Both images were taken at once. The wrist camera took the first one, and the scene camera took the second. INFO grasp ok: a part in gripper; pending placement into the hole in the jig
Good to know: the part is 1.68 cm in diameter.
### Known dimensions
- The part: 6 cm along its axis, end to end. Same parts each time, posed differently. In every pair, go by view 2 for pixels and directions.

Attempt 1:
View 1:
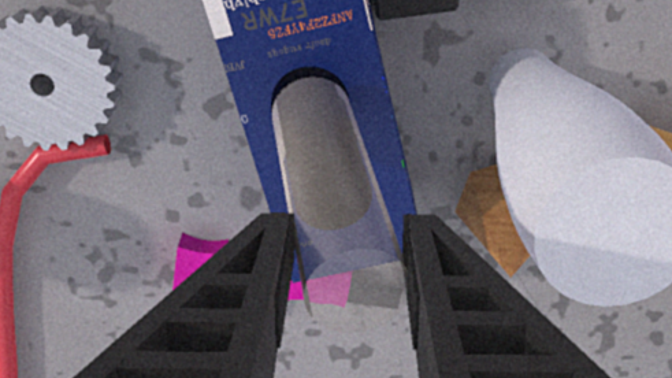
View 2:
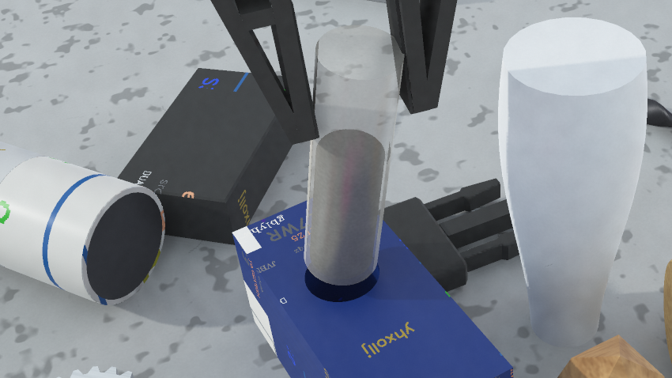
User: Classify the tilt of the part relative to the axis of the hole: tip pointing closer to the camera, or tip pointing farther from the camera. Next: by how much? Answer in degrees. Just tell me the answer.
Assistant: 6.0° farther
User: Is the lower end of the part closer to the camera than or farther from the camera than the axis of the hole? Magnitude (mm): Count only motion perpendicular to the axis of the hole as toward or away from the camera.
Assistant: 0 mm
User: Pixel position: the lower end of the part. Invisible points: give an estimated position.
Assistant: (340, 259)
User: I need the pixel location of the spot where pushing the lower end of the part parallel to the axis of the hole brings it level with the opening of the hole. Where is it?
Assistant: (342, 273)

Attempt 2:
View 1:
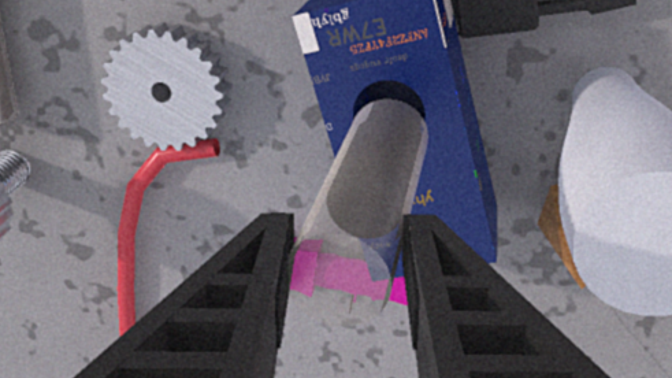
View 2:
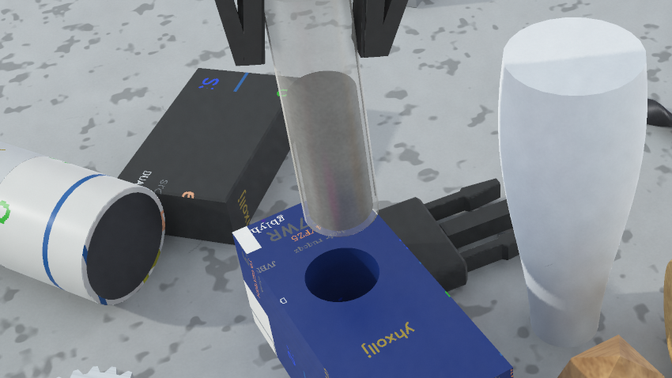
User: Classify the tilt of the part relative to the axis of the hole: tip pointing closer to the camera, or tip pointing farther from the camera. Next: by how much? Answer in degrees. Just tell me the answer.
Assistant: 1.0° farther
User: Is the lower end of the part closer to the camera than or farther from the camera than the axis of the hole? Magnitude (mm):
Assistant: 2 mm farther
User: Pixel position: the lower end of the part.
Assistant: (342, 213)
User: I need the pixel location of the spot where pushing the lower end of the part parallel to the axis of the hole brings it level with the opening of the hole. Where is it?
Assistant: (350, 266)

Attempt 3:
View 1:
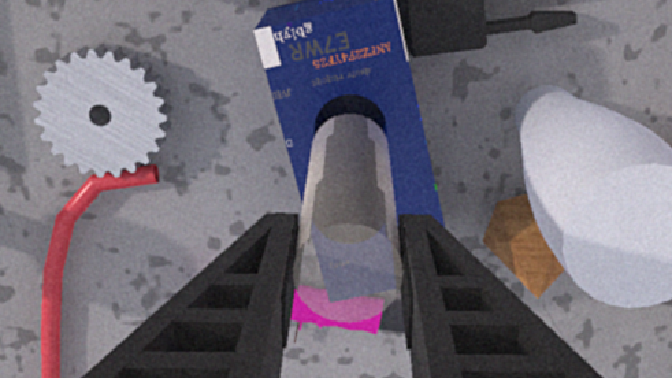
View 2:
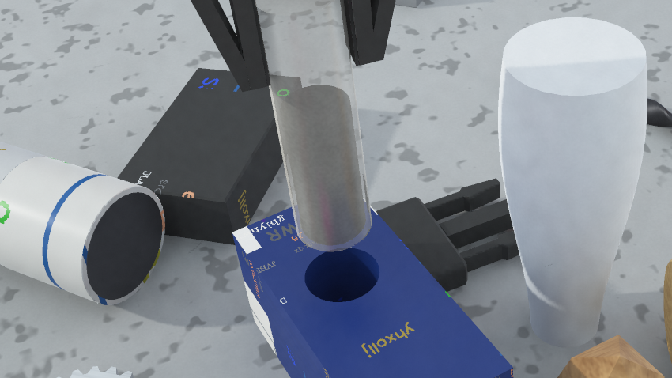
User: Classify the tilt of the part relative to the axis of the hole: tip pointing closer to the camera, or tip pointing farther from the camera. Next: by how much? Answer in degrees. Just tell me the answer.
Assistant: 0.0°
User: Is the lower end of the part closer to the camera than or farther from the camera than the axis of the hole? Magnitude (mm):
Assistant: 0 mm
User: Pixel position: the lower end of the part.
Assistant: (334, 227)
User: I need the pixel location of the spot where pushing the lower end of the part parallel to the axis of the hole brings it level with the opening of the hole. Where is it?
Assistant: (342, 274)

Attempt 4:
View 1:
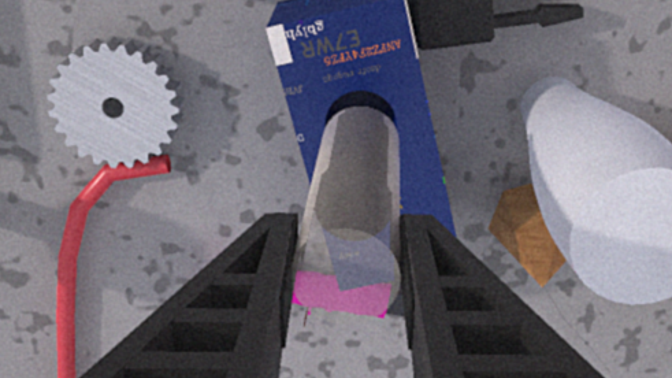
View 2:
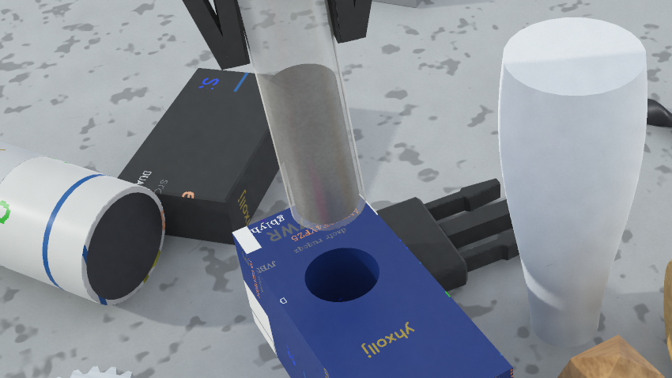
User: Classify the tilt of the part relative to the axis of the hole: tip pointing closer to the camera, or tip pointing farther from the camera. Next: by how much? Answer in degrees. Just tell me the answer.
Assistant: 0.4° farther
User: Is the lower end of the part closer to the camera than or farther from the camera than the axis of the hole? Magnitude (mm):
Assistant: 3 mm farther
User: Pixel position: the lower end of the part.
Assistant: (329, 206)
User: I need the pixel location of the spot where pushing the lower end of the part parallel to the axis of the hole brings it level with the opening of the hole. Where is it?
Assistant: (338, 266)
